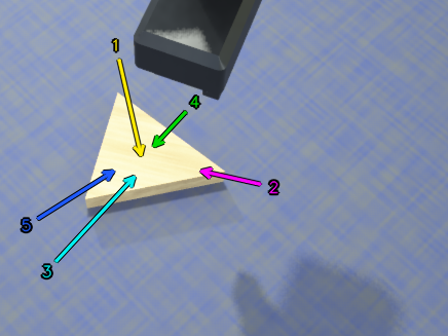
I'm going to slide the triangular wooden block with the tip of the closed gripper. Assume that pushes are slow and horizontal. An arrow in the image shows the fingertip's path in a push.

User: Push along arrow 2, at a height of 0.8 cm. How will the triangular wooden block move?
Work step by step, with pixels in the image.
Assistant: The push goes from [259, 183] to [202, 171].
In the image, it goes mostly left.
The center of mass is at [142, 158].
The push's line passes through the center of mass.
Pushing left, through the center of mass, slides it with almost no turn.
Answer: It slides along with almost no turn.
